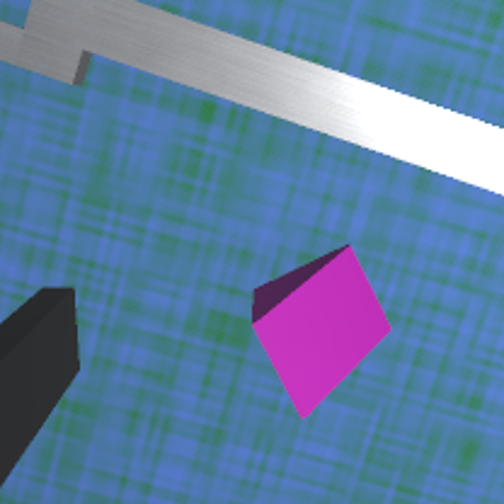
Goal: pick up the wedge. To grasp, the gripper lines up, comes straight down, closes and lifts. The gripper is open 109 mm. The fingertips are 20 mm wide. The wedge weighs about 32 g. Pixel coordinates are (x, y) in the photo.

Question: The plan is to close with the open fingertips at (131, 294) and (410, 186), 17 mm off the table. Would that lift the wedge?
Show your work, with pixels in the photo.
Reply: Way in: clear.
Between the pads: nothing. They close 7 mm to the side of it.
Answer: No.
